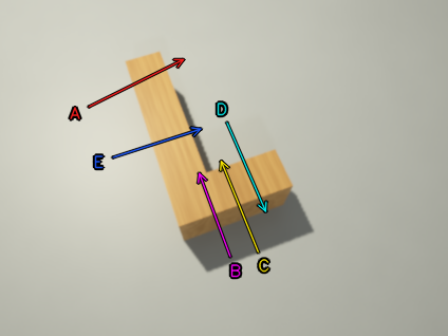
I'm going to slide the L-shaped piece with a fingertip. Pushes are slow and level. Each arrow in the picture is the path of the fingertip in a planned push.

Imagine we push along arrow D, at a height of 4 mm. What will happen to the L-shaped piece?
It slides, and turns clockwise by about 20° (seen from above).
